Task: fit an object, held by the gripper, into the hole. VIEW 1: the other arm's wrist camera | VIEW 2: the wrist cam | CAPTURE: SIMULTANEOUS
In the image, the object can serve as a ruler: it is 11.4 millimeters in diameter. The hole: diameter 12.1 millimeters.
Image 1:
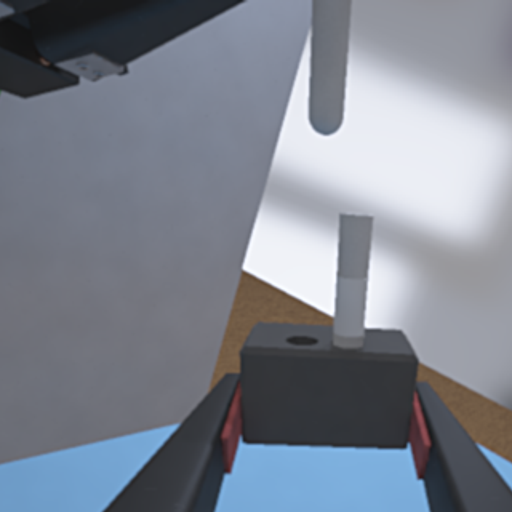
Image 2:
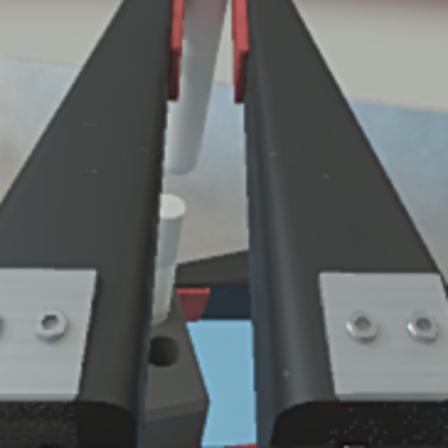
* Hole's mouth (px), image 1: [302, 340]
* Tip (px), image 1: [324, 135]
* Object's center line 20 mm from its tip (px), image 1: [328, 60]
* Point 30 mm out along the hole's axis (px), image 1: [304, 257]
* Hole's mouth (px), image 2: [162, 351]
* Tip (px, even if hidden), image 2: [177, 171]
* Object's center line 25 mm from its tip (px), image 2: [189, 98]
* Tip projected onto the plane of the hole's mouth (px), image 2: [150, 339]
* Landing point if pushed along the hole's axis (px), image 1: [316, 339]

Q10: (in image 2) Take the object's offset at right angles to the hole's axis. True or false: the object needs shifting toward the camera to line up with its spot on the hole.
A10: True

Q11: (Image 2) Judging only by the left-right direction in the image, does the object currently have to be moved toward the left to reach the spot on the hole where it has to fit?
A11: No

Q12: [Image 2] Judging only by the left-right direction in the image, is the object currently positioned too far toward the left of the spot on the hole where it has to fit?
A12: Yes

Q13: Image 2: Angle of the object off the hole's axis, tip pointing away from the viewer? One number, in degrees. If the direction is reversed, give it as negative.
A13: -1

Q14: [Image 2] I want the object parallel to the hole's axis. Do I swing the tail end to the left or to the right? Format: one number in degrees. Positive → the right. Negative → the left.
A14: 0

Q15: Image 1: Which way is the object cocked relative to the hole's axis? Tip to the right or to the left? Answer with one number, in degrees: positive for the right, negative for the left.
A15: -1

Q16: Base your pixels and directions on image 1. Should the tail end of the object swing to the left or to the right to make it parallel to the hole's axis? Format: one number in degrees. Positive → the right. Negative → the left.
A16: -1
